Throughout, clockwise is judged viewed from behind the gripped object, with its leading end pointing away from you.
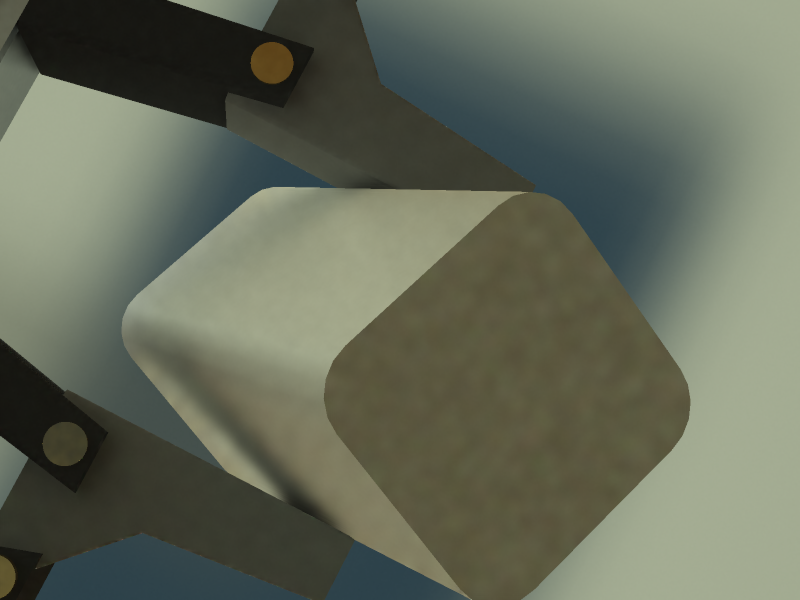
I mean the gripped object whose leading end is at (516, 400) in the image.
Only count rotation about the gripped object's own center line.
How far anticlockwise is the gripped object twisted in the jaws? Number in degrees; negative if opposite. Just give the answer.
21
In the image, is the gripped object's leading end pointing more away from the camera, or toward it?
toward
